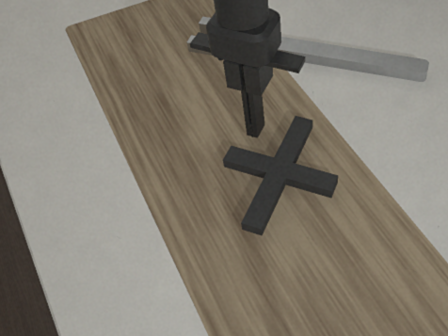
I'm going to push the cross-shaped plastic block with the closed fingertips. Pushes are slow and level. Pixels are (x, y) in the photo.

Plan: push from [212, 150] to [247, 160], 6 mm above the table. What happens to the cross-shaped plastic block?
It slides along with almost no turn.
